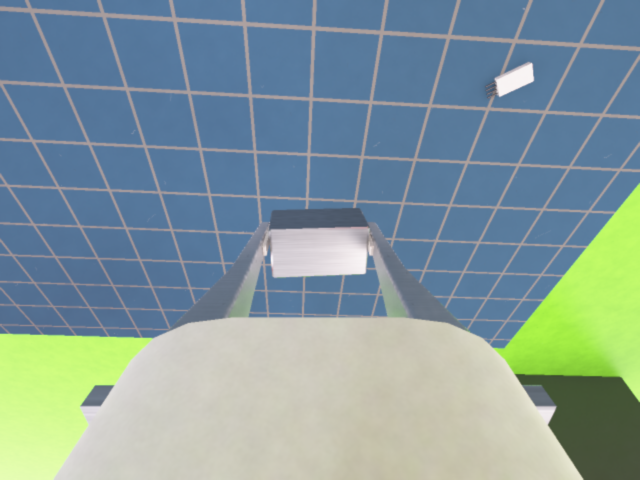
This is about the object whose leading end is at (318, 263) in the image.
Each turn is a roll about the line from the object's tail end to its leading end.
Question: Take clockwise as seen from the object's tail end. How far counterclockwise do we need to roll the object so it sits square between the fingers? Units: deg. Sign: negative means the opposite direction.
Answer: -4
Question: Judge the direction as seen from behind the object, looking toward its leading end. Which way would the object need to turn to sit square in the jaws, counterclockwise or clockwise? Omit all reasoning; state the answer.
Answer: clockwise
